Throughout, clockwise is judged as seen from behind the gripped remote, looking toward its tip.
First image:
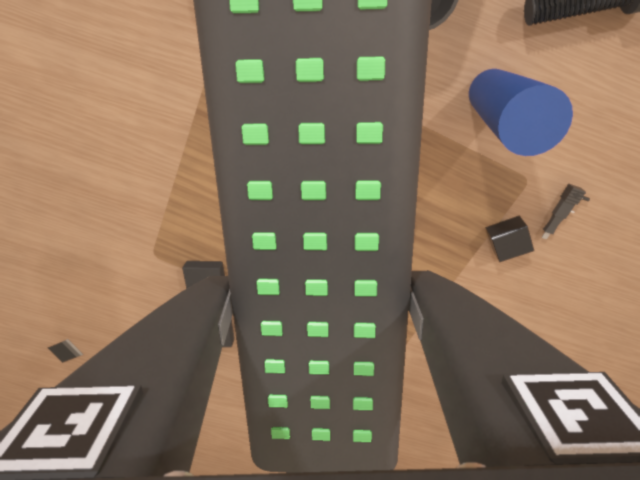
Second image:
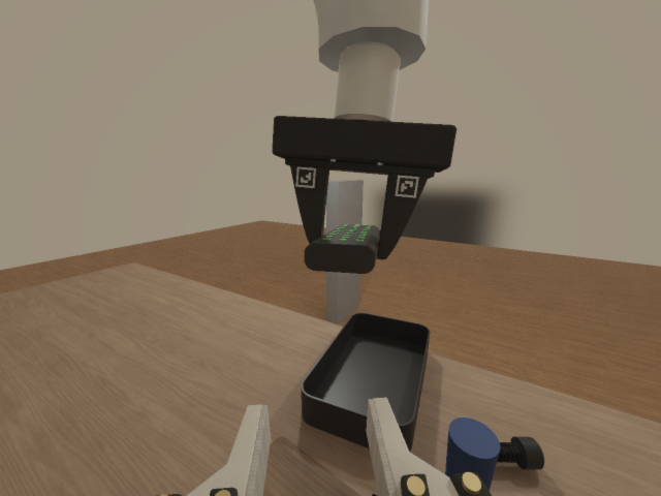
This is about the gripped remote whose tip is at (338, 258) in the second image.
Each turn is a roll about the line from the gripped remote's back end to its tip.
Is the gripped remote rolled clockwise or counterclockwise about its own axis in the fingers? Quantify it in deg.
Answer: Clockwise, 5 degrees
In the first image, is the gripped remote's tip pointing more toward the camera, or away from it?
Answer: Away
